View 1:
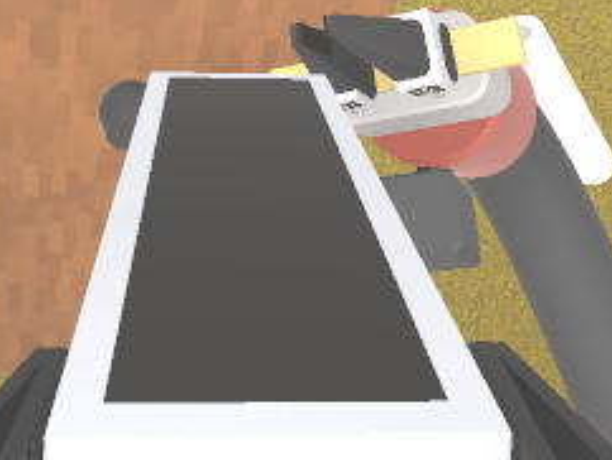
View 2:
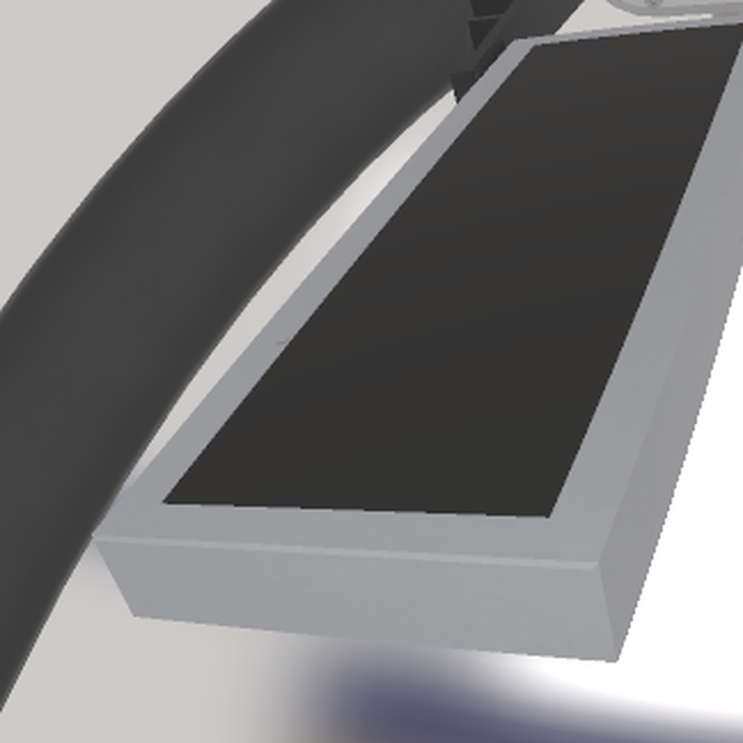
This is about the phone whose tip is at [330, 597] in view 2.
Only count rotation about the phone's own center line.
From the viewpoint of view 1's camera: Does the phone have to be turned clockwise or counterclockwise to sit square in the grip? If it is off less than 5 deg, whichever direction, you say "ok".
ok
